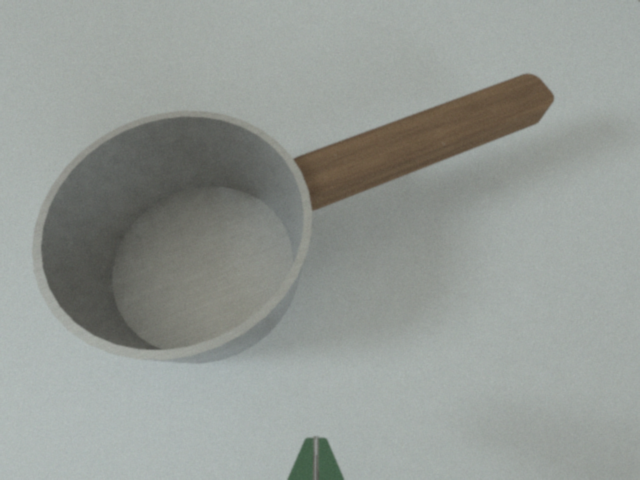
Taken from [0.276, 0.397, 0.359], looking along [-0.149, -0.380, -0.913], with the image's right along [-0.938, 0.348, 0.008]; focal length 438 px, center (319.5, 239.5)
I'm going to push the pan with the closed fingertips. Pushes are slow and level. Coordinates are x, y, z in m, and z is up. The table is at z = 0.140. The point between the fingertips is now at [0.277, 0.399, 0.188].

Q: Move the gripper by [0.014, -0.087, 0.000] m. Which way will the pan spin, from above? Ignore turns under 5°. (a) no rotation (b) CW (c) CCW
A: a
